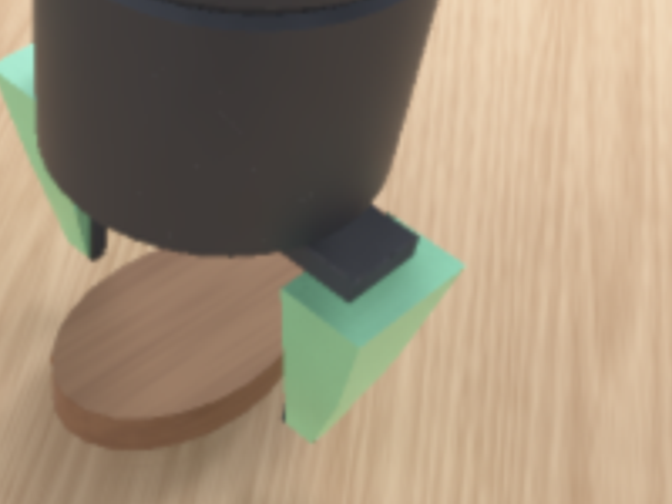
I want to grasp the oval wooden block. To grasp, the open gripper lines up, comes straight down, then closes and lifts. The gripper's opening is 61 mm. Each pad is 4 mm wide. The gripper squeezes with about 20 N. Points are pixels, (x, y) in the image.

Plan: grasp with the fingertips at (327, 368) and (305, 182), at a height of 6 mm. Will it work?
No
